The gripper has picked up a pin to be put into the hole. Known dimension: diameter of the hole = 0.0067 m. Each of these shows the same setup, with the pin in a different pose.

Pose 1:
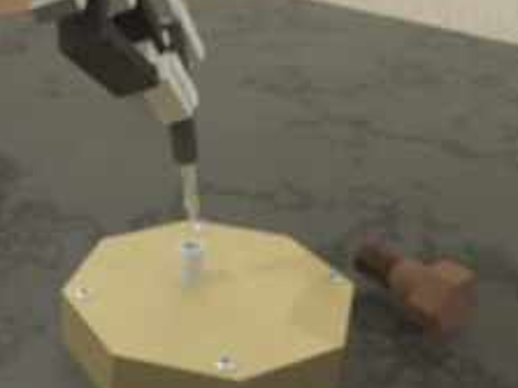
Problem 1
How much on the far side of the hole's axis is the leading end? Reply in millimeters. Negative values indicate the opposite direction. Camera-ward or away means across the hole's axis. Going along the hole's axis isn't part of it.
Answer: 2
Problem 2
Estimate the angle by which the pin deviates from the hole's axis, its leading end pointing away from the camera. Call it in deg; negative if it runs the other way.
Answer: -6
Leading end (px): [194, 223]
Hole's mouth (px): [191, 245]
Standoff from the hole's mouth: 8 mm

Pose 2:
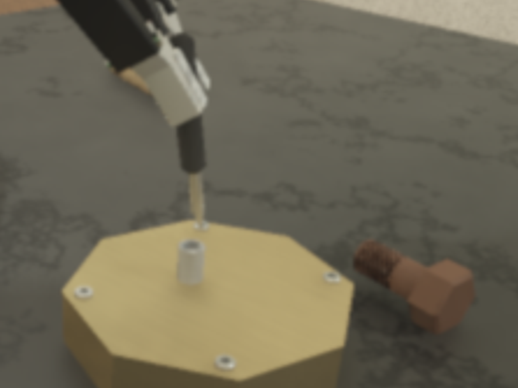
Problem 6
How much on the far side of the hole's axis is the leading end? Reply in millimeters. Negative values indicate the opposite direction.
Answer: 0
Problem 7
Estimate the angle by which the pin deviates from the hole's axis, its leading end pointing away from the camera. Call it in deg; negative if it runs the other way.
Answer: 3
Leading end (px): [200, 228]
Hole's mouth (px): [191, 245]
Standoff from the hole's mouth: 8 mm

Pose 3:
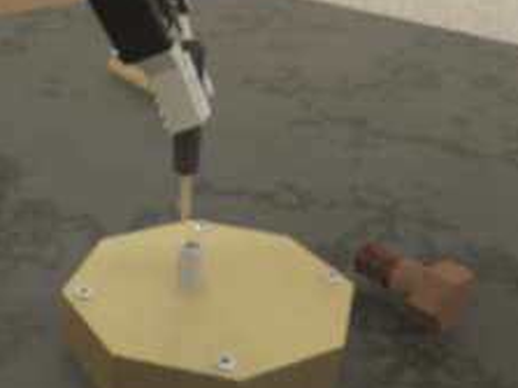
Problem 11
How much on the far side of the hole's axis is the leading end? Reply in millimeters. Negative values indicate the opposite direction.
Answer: -3
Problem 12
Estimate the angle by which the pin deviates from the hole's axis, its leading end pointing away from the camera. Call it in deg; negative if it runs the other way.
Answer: 14
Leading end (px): [183, 223]
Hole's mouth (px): [191, 245]
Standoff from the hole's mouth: 10 mm

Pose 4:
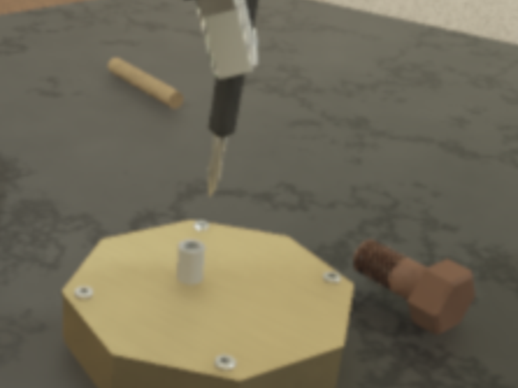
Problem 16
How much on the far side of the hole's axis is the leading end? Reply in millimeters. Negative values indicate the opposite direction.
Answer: -10
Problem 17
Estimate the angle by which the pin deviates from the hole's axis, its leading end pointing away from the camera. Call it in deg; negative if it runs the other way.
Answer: 4
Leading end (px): [210, 195]
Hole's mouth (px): [191, 245]
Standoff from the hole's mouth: 25 mm

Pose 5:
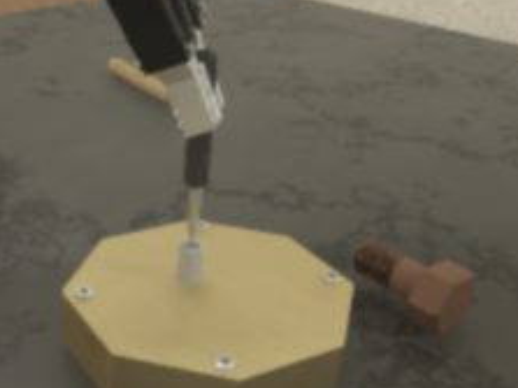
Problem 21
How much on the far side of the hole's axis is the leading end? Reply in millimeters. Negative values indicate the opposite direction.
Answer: 0
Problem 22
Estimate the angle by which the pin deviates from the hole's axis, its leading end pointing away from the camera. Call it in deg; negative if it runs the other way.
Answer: 0
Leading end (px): [191, 243]
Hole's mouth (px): [191, 245]
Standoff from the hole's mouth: 1 mm

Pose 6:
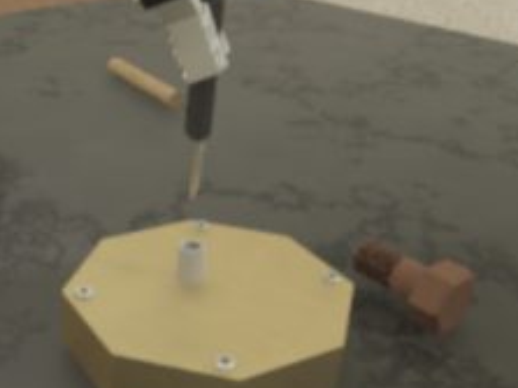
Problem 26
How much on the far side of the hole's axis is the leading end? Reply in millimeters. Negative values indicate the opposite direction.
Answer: -5
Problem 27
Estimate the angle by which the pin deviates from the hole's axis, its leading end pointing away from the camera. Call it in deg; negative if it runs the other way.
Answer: 3
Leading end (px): [191, 199]
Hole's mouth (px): [191, 245]
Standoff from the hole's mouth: 22 mm

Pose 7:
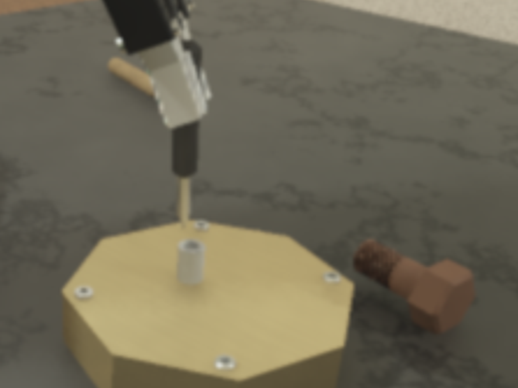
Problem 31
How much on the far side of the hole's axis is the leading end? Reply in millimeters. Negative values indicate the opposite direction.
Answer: 0
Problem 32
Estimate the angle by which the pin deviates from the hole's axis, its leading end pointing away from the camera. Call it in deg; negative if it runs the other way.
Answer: 8
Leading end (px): [183, 229]
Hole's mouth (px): [191, 245]
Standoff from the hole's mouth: 6 mm

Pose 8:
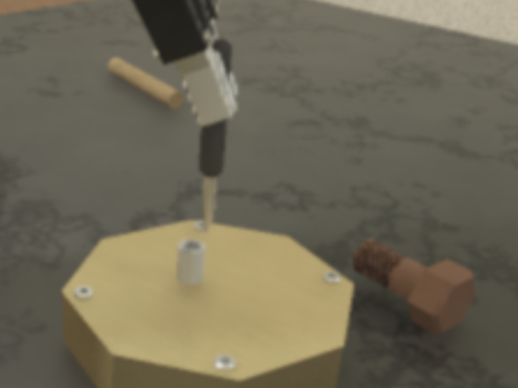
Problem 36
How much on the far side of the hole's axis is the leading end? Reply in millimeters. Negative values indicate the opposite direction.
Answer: 5
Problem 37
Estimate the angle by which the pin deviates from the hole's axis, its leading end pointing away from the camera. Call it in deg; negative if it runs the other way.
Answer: -2
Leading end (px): [206, 233]
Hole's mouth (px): [191, 245]
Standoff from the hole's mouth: 3 mm
